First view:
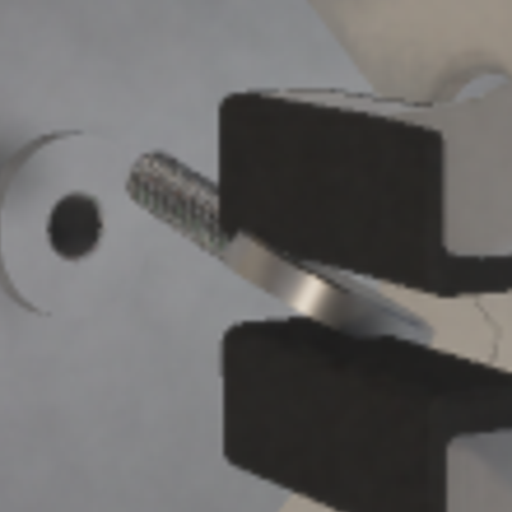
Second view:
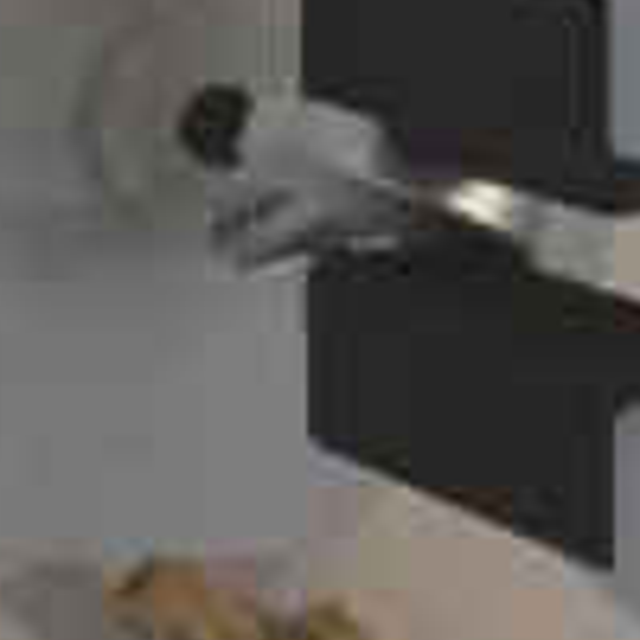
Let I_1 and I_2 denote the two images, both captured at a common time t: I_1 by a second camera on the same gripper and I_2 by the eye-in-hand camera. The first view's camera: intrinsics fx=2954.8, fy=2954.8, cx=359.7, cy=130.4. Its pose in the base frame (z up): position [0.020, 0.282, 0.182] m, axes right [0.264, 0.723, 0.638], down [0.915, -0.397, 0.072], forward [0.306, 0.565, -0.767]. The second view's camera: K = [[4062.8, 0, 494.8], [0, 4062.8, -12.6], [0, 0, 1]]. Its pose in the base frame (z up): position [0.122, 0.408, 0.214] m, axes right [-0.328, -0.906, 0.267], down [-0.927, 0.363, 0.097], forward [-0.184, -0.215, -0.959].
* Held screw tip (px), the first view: (150, 177)
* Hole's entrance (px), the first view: (77, 226)
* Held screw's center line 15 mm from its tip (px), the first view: (269, 255)
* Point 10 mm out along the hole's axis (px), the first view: (163, 241)
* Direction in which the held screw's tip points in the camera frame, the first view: [-0.55, -0.31, 0.78]
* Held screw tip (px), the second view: (248, 232)
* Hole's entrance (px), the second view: (223, 128)
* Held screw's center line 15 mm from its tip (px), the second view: (346, 203)
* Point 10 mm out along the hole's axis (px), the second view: (265, 155)
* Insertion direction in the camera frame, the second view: [-0.27, -0.10, 0.96]
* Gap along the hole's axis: 8.0 mm
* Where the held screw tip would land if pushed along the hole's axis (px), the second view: (215, 207)
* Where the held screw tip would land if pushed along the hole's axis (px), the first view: (82, 167)

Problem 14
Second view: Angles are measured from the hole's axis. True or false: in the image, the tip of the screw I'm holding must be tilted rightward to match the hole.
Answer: True

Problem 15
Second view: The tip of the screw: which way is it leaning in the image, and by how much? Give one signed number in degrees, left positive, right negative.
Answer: 5°

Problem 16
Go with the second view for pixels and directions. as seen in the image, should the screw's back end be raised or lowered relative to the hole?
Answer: it should be lowered.

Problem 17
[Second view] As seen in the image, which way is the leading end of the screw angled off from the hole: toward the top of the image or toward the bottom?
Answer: bottom

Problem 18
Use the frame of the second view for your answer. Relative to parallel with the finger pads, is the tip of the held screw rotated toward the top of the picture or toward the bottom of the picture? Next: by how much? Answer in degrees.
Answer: 13° down

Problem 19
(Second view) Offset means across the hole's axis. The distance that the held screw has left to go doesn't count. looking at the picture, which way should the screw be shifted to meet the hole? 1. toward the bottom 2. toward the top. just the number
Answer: 2

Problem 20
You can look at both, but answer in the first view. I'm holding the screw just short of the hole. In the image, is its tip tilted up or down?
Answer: Up

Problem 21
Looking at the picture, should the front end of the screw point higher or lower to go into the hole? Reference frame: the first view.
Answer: lower
